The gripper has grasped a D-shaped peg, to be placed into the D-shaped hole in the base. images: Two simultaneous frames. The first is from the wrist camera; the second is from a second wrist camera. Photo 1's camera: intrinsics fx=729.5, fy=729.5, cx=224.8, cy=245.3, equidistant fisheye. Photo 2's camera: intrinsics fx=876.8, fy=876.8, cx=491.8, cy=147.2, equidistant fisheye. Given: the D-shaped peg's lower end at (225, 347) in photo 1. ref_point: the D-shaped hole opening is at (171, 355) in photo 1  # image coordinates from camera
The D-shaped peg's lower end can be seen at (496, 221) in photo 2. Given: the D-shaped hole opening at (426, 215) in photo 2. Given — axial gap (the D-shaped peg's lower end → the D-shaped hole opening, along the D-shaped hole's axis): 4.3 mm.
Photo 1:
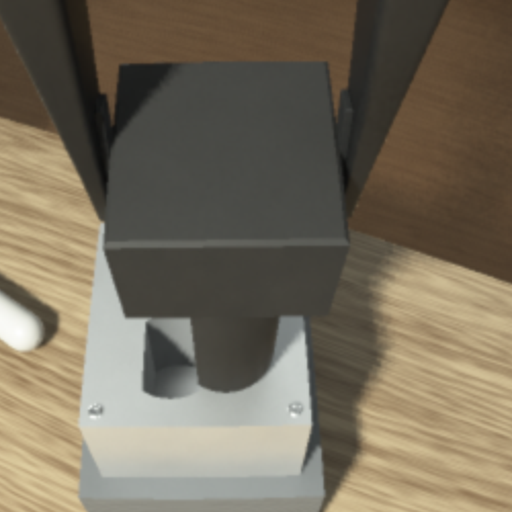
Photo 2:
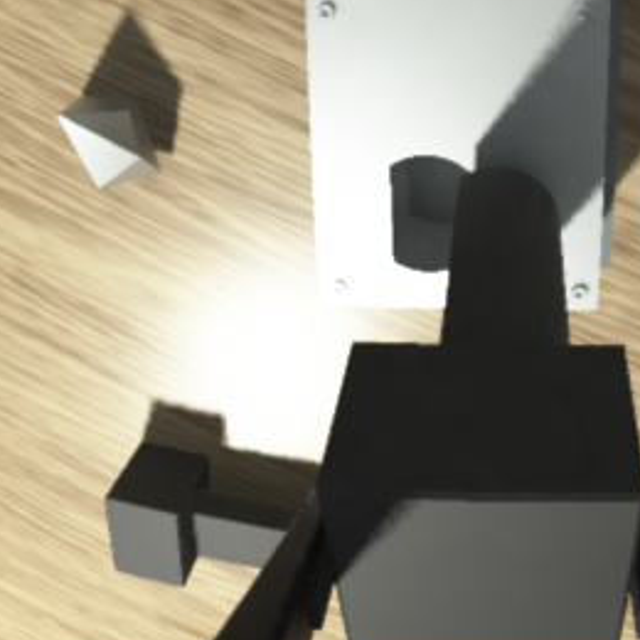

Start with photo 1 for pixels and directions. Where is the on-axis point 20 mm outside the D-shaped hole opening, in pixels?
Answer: (167, 326)
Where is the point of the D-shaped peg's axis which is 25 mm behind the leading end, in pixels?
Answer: (225, 320)
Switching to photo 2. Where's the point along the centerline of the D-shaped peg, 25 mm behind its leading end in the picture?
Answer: (494, 271)
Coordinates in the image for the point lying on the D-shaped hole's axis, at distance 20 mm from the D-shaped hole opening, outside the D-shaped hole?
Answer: (419, 242)
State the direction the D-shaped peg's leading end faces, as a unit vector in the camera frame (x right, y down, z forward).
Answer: [0.02, -0.42, 0.91]
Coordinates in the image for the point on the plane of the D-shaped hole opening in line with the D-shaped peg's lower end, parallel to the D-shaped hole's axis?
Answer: (497, 215)
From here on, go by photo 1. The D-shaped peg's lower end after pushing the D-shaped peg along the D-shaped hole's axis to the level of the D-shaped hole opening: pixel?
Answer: (225, 353)
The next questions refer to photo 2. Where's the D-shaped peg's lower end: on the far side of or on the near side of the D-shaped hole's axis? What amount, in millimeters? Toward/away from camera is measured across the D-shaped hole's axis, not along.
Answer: Near side, 3.7 mm
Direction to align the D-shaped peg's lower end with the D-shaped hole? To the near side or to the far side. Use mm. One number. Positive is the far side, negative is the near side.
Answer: 3.7
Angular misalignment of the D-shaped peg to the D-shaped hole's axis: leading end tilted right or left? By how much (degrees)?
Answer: Left, 2°
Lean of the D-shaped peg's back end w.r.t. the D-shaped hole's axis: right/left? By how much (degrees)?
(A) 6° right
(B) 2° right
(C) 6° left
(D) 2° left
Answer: B
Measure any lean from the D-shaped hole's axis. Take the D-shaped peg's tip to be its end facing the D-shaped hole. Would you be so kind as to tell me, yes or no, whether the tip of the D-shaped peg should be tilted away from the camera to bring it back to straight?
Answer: Yes
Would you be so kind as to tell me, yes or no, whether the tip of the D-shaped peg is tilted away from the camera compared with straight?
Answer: No
